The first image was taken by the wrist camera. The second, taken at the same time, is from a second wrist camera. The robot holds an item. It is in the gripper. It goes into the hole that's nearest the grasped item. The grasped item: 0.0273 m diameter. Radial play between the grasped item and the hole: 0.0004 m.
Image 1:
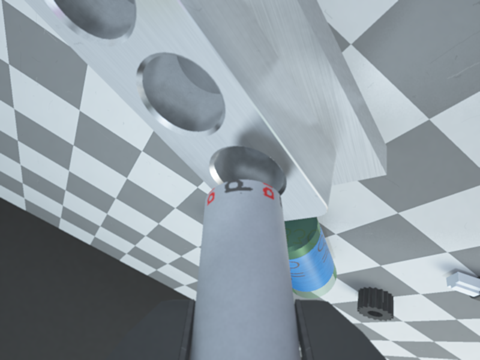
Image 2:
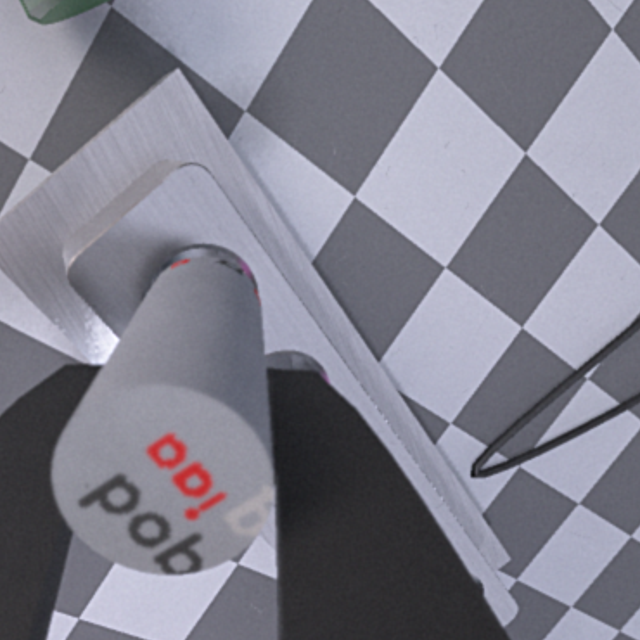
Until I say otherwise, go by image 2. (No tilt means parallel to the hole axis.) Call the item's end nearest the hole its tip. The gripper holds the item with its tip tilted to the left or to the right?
The tip is tilted to the right.

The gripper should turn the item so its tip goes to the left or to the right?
So the tip goes to the left.

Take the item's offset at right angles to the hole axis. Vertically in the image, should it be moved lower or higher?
Lower

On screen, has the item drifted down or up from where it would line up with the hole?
Up

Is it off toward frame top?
Yes

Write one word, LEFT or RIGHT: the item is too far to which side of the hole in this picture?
LEFT

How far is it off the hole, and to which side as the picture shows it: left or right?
3 mm to the left
